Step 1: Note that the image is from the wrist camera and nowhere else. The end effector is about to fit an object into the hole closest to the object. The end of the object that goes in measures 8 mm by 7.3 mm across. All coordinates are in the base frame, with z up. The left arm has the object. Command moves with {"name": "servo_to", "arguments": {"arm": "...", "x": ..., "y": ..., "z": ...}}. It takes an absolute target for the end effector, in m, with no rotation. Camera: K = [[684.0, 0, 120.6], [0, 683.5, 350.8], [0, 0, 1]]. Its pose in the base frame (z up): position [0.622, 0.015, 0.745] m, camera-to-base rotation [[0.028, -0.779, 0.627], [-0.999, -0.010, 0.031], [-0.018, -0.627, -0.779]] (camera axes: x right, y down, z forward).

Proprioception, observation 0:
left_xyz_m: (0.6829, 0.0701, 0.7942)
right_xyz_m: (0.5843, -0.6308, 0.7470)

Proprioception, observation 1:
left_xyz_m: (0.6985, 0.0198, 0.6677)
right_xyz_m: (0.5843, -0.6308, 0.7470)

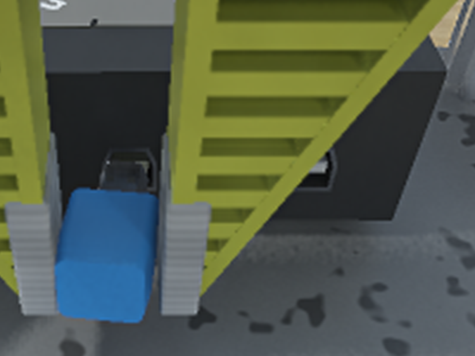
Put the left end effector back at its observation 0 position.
{"name": "servo_to", "arguments": {"arm": "left", "x": 0.6829, "y": 0.0701, "z": 0.7942}}
